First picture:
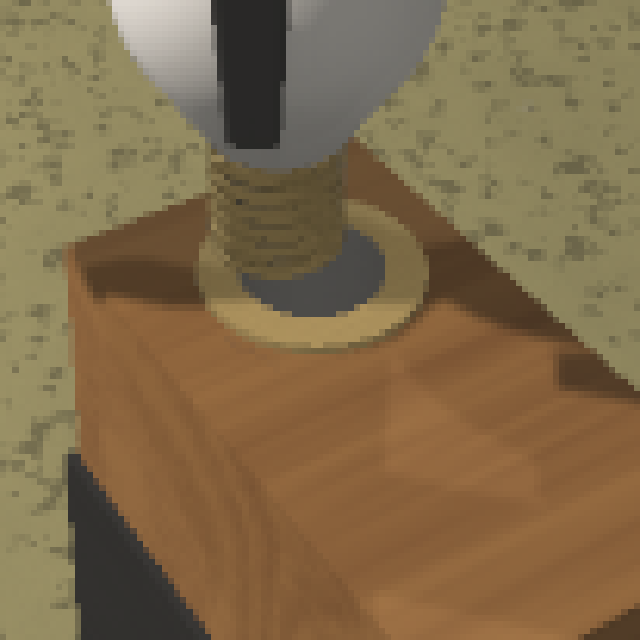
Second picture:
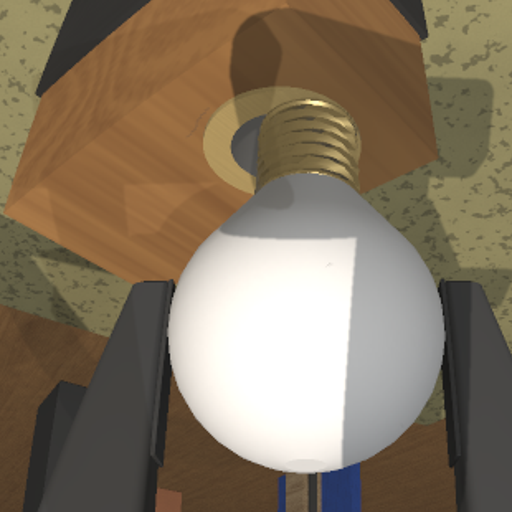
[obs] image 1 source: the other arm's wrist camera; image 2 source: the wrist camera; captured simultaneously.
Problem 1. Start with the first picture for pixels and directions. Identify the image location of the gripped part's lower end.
[276, 238]
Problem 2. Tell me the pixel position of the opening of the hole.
[311, 266]
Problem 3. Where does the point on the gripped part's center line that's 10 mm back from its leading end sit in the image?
[276, 173]
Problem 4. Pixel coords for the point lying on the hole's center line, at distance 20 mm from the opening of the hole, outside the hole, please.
[314, 133]
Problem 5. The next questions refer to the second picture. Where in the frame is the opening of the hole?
[281, 149]
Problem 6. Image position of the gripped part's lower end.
[307, 131]
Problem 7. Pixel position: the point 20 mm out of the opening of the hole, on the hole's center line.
[278, 241]
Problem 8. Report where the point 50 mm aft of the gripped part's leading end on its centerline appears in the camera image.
[306, 406]
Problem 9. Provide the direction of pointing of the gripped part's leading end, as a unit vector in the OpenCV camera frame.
[0.00, -0.87, 0.50]
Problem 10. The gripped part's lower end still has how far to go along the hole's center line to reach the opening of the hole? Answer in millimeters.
0.2 mm
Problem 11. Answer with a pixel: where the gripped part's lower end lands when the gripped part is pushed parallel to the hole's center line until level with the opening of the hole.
[307, 130]
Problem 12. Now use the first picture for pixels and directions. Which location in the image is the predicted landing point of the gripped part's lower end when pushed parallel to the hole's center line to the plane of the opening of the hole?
[276, 239]
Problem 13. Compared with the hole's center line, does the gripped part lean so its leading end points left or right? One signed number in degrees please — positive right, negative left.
0
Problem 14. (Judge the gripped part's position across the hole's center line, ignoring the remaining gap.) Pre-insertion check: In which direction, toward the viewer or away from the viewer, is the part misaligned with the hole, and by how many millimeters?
Away from the viewer, 5.0 mm
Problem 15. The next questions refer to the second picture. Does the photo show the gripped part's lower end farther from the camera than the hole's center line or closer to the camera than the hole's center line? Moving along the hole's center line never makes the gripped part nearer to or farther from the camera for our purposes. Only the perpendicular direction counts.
closer
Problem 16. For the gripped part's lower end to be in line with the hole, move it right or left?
left
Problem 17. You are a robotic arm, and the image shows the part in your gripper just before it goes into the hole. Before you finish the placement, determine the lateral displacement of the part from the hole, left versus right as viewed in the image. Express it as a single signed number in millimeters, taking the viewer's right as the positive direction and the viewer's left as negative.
+4.4 mm
